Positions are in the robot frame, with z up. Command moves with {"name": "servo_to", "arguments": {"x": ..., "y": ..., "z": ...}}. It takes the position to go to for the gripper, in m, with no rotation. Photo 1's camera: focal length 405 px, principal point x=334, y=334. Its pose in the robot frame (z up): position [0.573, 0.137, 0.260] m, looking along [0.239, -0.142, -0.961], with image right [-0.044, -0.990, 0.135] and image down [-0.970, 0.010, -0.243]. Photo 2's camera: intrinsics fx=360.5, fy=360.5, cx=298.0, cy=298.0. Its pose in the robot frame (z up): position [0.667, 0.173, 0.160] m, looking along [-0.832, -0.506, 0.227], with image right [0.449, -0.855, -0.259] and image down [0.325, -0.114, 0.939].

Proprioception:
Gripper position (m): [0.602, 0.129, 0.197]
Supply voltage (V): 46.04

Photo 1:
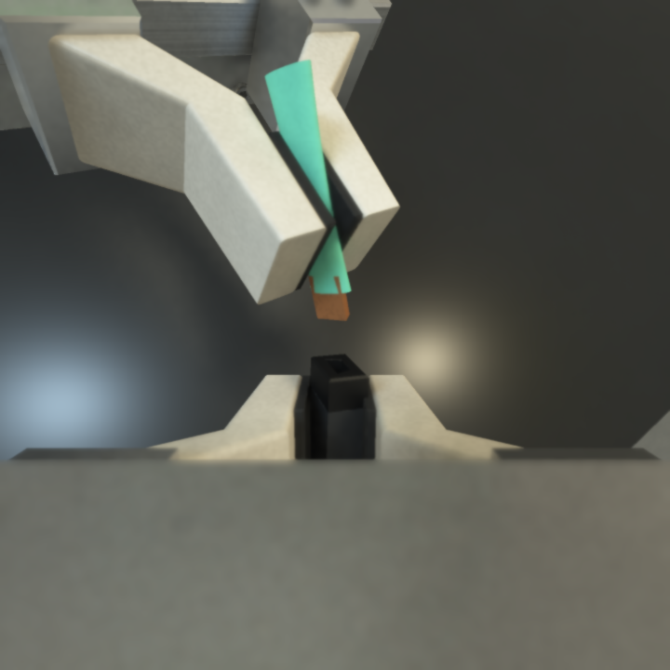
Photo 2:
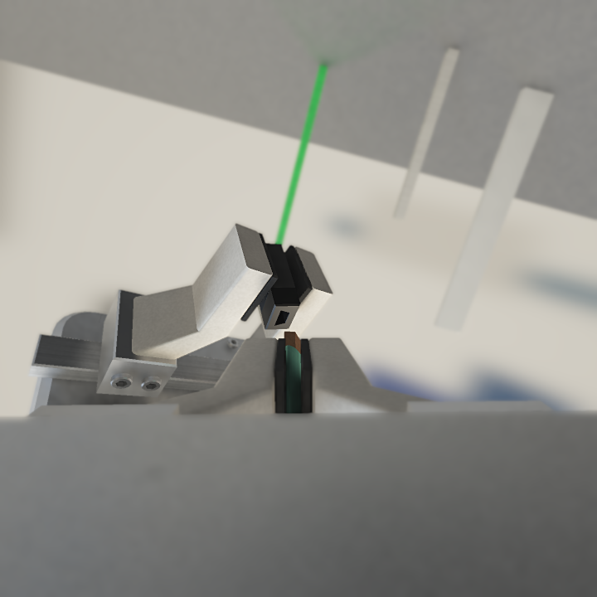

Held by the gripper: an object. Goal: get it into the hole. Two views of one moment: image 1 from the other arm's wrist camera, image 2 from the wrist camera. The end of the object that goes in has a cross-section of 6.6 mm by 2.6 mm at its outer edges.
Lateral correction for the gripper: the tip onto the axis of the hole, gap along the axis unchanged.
{"name": "servo_to", "arguments": {"x": 0.600, "y": 0.129, "z": 0.200}}
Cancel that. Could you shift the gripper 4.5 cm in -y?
{"name": "servo_to", "arguments": {"x": 0.602, "y": 0.084, "z": 0.197}}
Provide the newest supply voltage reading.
46.04 V
